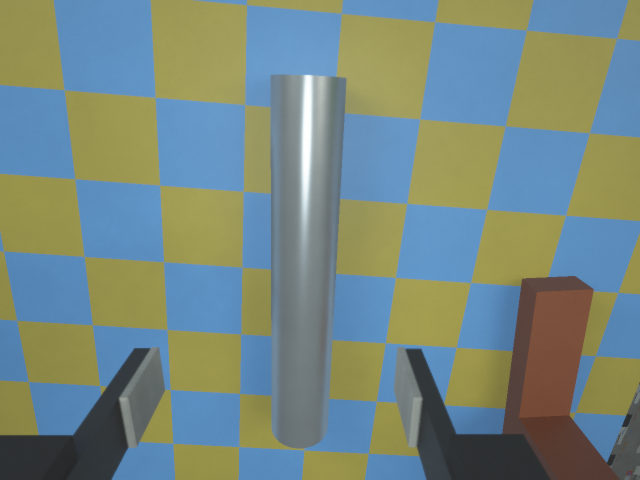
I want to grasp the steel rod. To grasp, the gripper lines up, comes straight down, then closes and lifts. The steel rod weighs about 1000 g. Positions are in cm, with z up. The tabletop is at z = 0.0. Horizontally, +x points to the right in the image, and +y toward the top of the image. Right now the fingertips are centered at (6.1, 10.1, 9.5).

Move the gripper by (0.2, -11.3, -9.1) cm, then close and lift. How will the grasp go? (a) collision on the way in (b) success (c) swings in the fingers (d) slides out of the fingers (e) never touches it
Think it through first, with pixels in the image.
Open fingertips: (243, 432) and (358, 432)
Their height above the table: 0.4 cm
Way in: clear.
Between the pads: nothing. They close 0.8 cm to the side of it.
Answer: e

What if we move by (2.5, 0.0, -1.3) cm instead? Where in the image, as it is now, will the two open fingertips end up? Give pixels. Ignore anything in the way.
(256, 342) and (466, 343)

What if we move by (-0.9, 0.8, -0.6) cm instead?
(135, 332) and (361, 332)

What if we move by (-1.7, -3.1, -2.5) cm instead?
(150, 396) and (331, 396)

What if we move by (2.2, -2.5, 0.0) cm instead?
(245, 434) and (461, 433)
